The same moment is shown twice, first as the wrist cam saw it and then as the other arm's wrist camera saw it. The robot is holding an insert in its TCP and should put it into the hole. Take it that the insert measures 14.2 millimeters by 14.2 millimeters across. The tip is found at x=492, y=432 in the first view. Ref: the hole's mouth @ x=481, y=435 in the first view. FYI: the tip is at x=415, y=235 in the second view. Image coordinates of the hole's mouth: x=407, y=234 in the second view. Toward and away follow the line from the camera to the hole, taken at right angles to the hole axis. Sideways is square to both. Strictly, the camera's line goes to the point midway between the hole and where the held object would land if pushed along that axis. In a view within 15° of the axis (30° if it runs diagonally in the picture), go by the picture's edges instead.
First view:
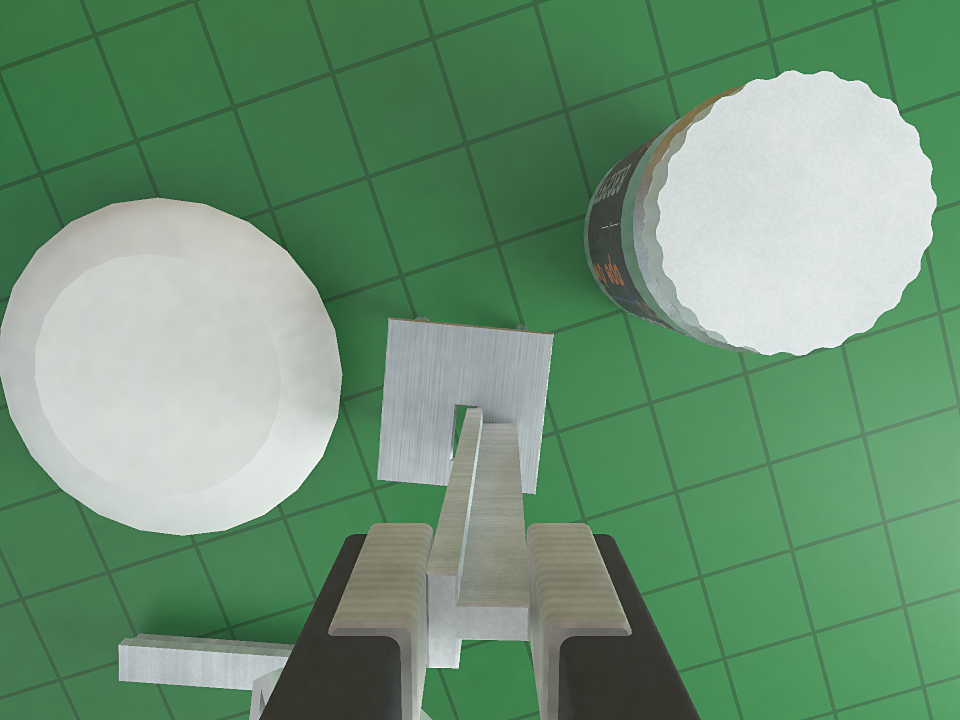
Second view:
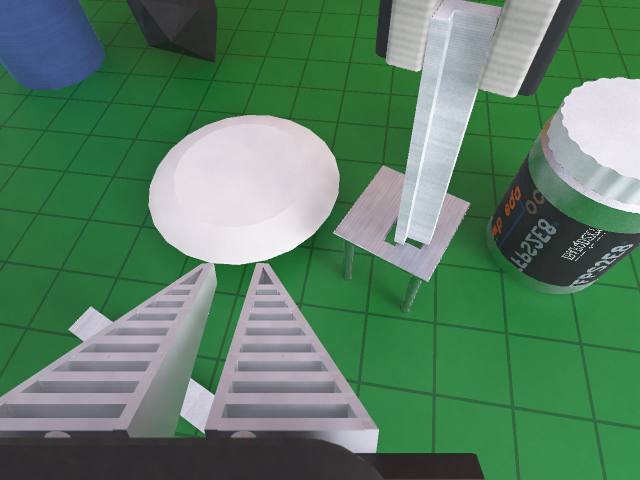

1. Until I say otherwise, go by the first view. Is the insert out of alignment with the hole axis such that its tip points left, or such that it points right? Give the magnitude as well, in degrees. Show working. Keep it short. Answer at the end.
Tip at x=492, y=432
50 mm back along its center line: x=487, y=496
If it were straight, that would be at x=496, y=496
The difference has a component of 9.1 px left
At about 4.79 px/mm, that's 9.1 / 4.79 = 1.9 mm
Its rear end leans asin(1.9 / 50) = 2° that way, so its tip points right
Answer: right, 2 degrees
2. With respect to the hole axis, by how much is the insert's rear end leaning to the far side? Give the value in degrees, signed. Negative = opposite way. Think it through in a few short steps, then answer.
If it were straight, the insert would be seen about 15° from end-on
It's seen about 15° from end-on
Its rear end leans 15 - 15 = 0°
Answer: 0
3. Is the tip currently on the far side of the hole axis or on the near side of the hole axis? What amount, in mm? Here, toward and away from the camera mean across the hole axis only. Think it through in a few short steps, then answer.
The first view: tip at x=492, y=432, hole at x=481, y=435
The second view: tip at x=415, y=235, hole at x=407, y=234
Let g be the gap along the axis, d the offset away from the first view's camera, and s the offset to the right in the first view
s ≈ 3.1 mm
In the first view it looks -0.8 mm out along the axis: 0.27 g + 0.96 d - 0.03 s = -0.8
In the second view it looks 0.7 mm out along the axis: 0.56 g - 0.83 d - 0.08 s = 0.7
Solving: g = 0.4 mm, d = -0.9 mm
Answer: near side, 0.9 mm
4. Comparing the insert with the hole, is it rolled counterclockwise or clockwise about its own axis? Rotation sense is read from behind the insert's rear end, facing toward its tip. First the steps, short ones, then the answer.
Across its tip, its midline runs from x=467, y=432 to x=516, y=432
Matched to the hole, that would run from x=467, y=429 to x=516, y=435
So it's rolled about 5° counterclockwise
Answer: counterclockwise
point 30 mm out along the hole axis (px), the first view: x=481, y=469
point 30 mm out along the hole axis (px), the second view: x=419, y=192
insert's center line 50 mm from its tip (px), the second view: x=435, y=152
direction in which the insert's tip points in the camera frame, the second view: [0.07, 0.54, 0.84]
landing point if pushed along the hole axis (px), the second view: x=414, y=235
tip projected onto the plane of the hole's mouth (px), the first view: x=492, y=432
